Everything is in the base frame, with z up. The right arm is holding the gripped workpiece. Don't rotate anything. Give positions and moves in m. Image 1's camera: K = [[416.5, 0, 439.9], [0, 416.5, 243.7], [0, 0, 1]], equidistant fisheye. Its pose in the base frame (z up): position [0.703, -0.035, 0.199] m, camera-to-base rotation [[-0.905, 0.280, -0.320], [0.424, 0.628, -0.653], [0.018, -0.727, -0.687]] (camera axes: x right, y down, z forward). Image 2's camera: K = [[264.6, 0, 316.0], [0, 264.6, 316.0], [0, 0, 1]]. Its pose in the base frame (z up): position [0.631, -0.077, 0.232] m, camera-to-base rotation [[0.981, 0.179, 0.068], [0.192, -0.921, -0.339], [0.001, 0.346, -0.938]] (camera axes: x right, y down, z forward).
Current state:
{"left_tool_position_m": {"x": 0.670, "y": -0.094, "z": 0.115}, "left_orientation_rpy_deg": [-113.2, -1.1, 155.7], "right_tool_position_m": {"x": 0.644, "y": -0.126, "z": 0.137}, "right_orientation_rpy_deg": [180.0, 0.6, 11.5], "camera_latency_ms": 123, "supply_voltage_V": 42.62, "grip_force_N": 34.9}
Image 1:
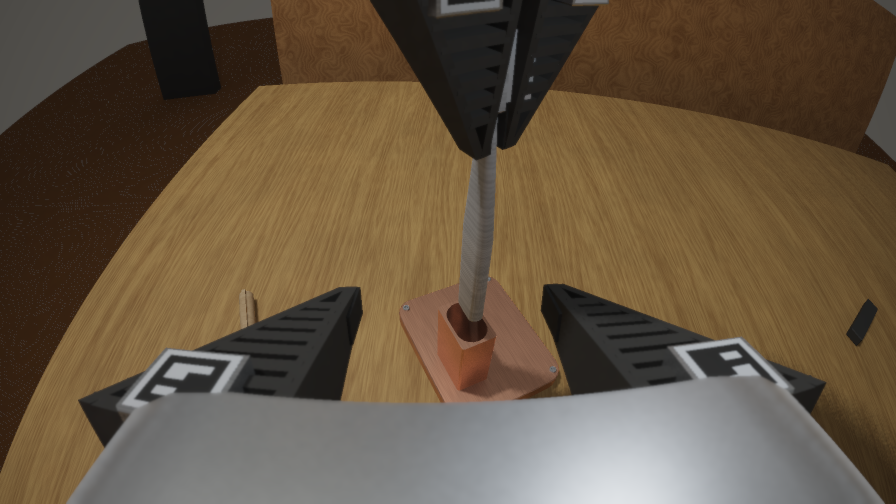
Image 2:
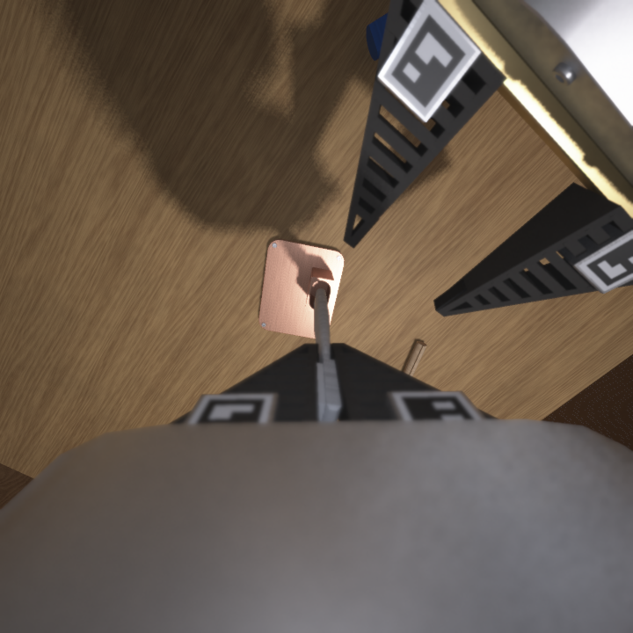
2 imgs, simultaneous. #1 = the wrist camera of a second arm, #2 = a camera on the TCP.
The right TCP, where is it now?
{"x": 0.644, "y": -0.126, "z": 0.137}
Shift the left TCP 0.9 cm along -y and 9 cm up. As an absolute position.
{"x": 0.670, "y": -0.103, "z": 0.205}
